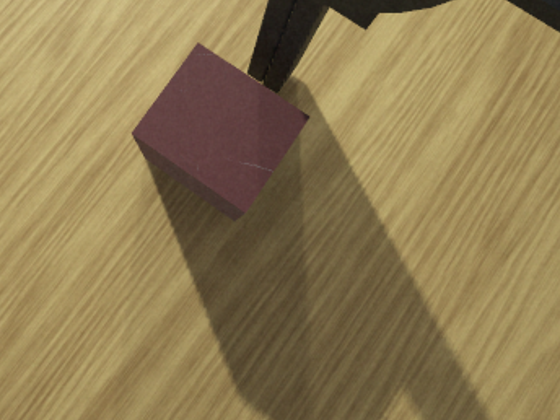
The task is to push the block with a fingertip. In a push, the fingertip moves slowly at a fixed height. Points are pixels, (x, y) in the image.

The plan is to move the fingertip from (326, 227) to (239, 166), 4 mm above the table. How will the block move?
It slides along with almost no turn.
